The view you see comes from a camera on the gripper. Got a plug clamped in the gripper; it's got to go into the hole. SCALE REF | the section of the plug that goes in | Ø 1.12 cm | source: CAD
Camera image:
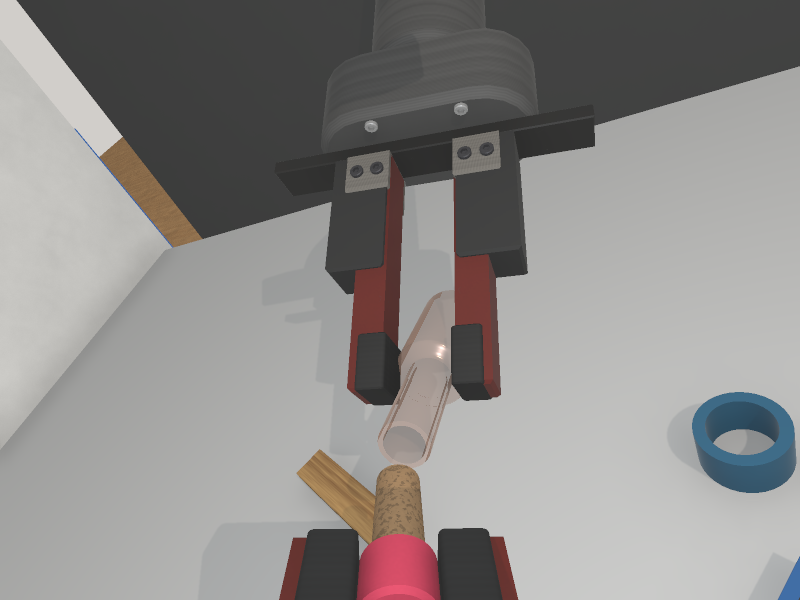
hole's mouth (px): (404, 444)
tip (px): (398, 482)
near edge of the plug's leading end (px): (404, 465)
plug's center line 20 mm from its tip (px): (398, 544)
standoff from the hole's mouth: 19 mm
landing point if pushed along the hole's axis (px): (414, 437)
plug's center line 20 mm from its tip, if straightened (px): (376, 542)
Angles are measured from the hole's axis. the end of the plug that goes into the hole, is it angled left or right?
left
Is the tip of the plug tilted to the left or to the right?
The tip is tilted to the left.
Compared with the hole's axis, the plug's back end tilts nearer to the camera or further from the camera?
nearer
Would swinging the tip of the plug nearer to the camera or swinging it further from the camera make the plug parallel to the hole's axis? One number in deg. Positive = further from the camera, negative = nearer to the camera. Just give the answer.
-4
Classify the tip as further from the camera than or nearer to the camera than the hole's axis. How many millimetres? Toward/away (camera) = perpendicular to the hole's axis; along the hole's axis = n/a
nearer, 4 mm
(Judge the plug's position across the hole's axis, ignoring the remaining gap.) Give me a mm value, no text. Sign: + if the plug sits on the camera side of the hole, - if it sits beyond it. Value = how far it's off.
4
